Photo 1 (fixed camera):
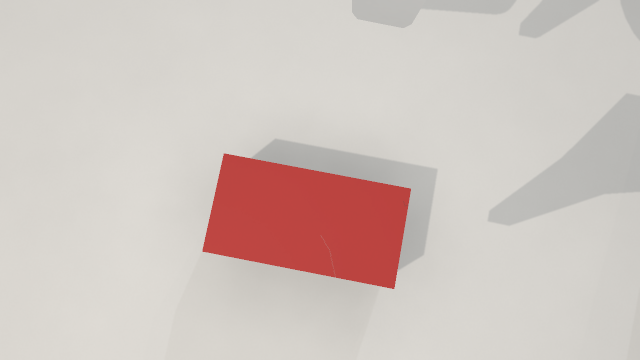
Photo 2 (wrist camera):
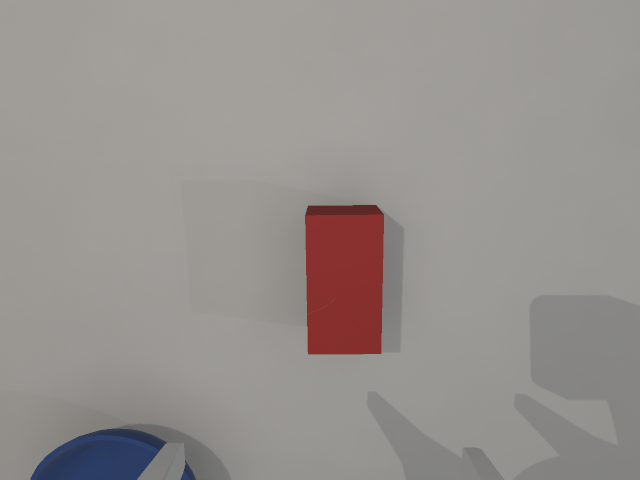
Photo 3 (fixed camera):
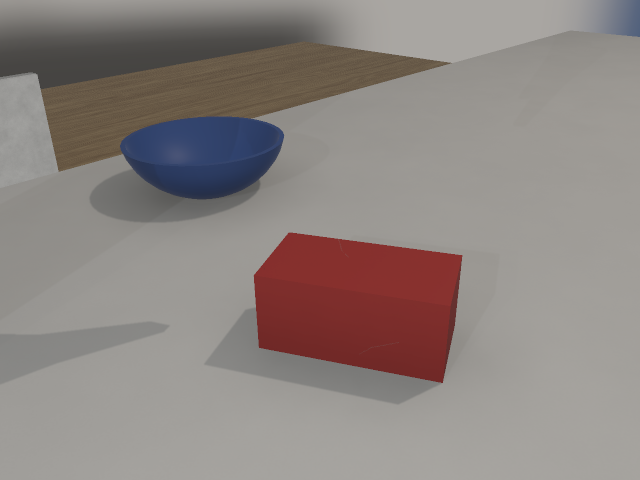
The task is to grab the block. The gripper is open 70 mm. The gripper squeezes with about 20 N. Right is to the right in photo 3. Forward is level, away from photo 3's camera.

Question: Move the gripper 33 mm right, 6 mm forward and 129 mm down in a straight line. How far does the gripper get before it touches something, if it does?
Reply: About 111 mm
